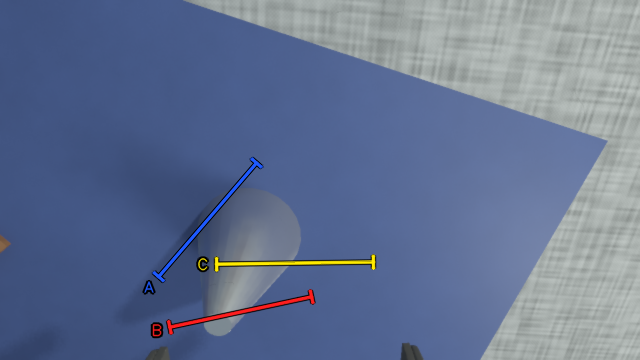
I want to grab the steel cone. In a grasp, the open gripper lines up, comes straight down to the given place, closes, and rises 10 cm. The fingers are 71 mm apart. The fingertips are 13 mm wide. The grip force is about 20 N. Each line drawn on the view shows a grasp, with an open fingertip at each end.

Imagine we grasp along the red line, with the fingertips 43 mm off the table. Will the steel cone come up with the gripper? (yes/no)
no
